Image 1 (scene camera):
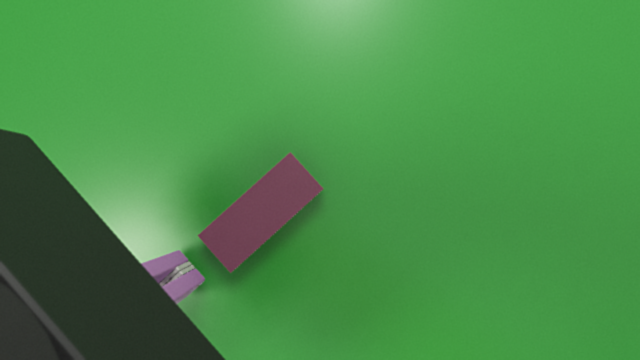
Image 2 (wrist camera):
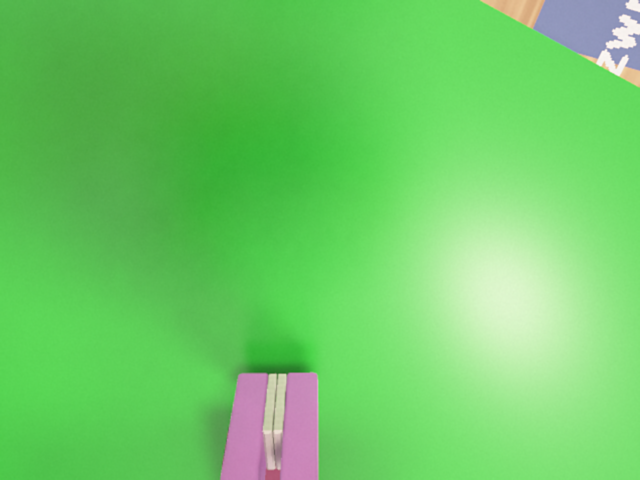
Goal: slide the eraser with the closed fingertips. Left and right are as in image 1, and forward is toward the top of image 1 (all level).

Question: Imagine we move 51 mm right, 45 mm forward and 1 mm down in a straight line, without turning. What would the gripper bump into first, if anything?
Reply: The eraser
